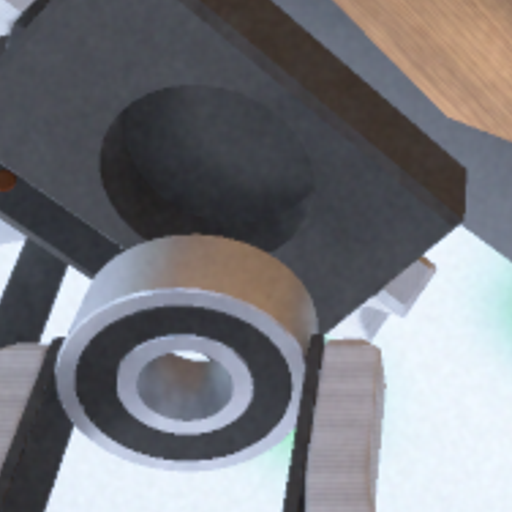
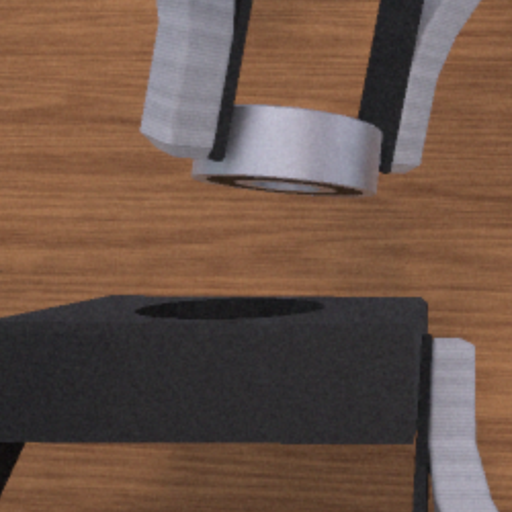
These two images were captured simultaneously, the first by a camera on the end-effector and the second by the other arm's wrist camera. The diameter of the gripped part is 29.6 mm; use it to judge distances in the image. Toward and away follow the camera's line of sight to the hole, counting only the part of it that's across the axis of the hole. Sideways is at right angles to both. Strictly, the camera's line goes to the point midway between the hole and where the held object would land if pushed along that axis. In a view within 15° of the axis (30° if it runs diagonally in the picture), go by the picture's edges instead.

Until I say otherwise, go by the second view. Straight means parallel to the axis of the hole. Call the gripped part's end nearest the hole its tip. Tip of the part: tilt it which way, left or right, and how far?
4° to the right
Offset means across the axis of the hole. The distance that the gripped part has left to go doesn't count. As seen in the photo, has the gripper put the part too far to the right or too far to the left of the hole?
It has put it too far to the right.
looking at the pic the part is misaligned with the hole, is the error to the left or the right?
to the right
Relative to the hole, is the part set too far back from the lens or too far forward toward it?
Too far forward toward the lens, 7.1 mm.
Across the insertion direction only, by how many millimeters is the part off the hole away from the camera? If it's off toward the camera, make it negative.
-7.1 mm
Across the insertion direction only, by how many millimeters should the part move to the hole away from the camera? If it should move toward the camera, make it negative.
+7.1 mm
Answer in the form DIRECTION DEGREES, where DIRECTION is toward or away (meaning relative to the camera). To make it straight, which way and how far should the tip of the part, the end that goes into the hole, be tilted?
away 2
